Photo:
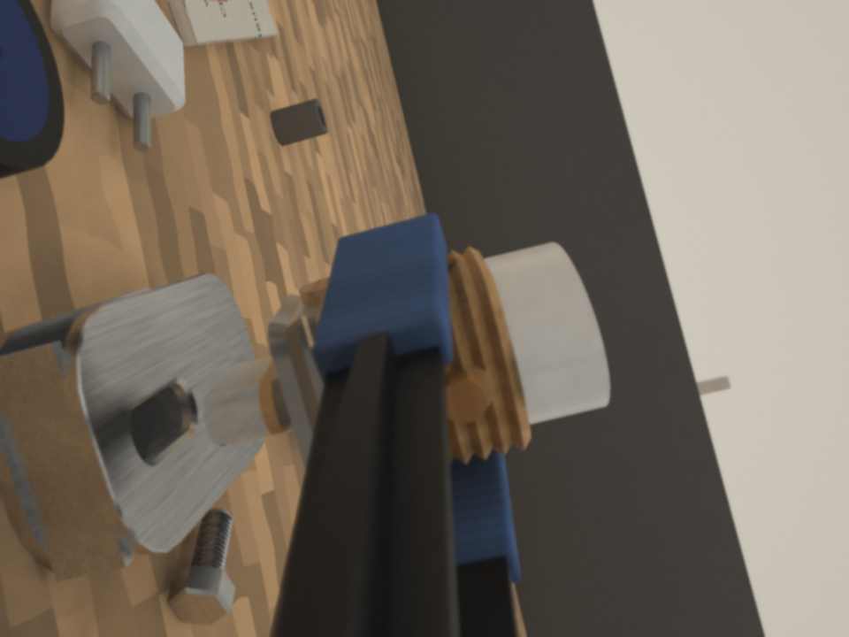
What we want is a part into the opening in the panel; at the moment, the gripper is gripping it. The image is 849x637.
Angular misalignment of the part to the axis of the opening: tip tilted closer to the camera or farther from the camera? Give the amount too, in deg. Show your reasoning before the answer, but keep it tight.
If it were straight, the part would be seen about 68° from end-on
It's seen about 74° from end-on
Its back end leans 74 - 68 = 6° farther from the camera, so its tip points closer to the camera
=> Closer, 6 deg
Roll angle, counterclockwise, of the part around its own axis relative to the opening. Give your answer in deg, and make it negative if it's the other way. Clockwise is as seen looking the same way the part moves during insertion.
+5
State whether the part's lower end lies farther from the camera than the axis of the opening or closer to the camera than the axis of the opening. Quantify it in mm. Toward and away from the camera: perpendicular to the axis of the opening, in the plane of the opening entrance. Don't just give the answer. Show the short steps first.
Tip at (222, 405), opening at (166, 419)
Gap along the axis ≈ 11.9 mm
Pushed straight in, it lands at (167, 418)
Its miss has a component of 0.4 px farther from the camera
Scale that way ≈ 2.27 px/mm
Offset = 0.4 / 2.27 = 0.2 mm
=> Farther, 0.2 mm
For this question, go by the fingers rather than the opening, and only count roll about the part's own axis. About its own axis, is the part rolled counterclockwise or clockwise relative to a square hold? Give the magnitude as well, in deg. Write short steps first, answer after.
Across its tip, its midline runs from (215, 382) to (230, 427)
Square in the fingers, that would run from (214, 384) to (231, 425)
So it's rolled about 14° clockwise
=> Clockwise, 14 deg
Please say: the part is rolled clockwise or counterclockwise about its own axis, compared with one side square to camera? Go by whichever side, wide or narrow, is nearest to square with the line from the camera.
Counterclockwise
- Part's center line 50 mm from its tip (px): (469, 346)
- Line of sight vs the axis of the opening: 64 deg
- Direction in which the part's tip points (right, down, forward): [-0.97, 0.23, 0.03]
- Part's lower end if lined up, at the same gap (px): (222, 405)
